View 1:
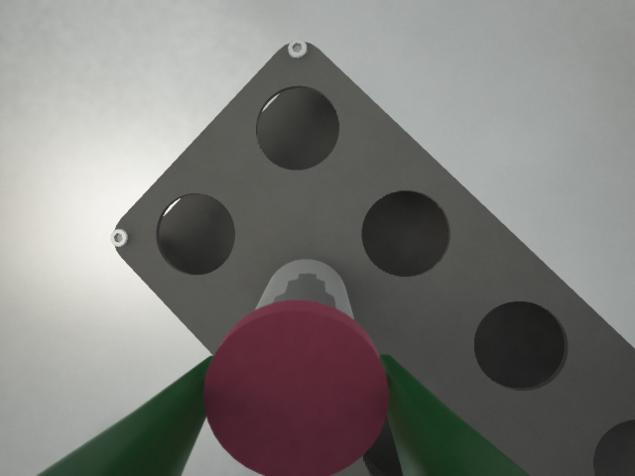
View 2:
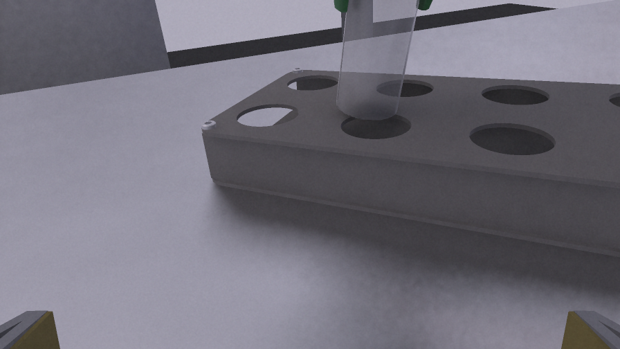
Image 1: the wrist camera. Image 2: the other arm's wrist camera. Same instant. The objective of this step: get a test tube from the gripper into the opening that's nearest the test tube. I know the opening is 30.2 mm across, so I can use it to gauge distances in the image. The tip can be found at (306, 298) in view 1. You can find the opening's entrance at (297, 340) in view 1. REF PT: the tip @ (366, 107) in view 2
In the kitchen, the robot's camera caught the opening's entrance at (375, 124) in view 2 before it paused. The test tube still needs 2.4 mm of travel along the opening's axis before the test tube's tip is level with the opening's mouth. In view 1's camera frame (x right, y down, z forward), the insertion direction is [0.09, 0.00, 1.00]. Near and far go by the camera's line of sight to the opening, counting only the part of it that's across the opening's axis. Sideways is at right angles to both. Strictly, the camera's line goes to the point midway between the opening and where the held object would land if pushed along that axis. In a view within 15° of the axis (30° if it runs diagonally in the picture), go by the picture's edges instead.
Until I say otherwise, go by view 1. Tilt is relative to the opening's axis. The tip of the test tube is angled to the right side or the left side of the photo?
It is angled to the left side.
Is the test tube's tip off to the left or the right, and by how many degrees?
The left, 9°
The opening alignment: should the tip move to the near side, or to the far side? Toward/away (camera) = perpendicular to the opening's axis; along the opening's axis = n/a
Far side
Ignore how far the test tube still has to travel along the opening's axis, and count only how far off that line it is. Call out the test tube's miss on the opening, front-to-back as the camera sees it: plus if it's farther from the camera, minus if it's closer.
-15.2 mm
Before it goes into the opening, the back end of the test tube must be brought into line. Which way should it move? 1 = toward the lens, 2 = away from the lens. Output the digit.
1
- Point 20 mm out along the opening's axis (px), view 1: (287, 360)
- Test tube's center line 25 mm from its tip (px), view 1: (303, 327)
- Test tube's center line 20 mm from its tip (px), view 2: (372, 66)
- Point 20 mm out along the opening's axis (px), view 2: (375, 79)
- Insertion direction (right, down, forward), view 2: [0.07, 0.88, 0.48]
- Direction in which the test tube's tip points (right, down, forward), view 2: [-0.07, 0.82, 0.57]
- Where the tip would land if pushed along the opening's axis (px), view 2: (366, 112)
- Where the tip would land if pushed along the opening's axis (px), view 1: (307, 296)
